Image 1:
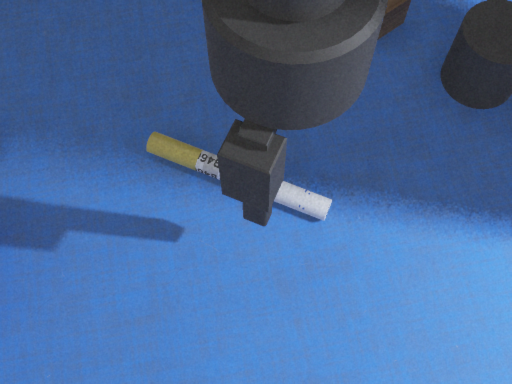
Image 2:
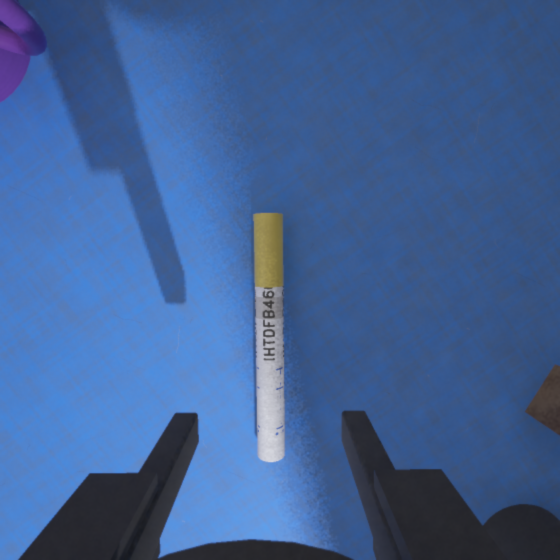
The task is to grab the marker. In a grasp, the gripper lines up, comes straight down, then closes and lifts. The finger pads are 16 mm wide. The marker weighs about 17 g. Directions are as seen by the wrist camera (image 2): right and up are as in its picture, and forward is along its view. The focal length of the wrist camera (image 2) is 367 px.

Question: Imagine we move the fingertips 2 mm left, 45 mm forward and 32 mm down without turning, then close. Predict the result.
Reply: It's held firmly, and lifts cleanly.

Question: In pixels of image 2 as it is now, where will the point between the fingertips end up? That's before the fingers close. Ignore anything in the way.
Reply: (269, 450)
